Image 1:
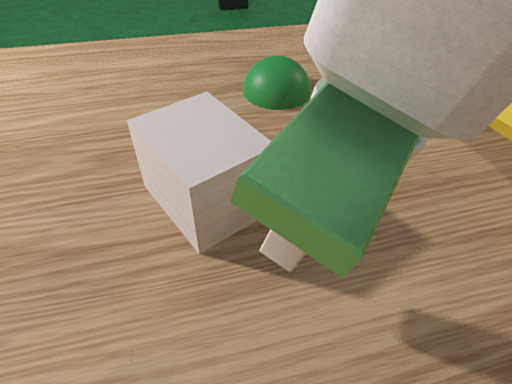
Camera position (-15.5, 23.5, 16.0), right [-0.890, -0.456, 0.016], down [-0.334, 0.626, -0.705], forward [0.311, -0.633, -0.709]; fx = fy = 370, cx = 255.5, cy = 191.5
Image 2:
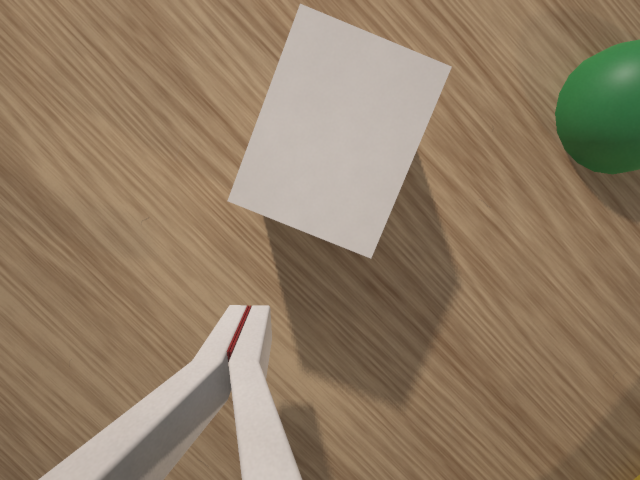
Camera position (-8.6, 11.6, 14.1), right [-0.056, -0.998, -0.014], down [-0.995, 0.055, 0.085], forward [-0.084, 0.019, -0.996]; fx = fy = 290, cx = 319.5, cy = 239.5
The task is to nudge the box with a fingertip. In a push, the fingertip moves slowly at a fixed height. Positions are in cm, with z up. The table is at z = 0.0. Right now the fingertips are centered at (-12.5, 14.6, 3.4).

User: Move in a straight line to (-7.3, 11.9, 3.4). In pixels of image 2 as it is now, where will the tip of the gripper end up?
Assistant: (314, 182)

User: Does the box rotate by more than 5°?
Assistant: No

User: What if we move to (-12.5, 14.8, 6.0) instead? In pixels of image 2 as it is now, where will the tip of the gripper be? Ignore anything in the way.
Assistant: (222, 356)
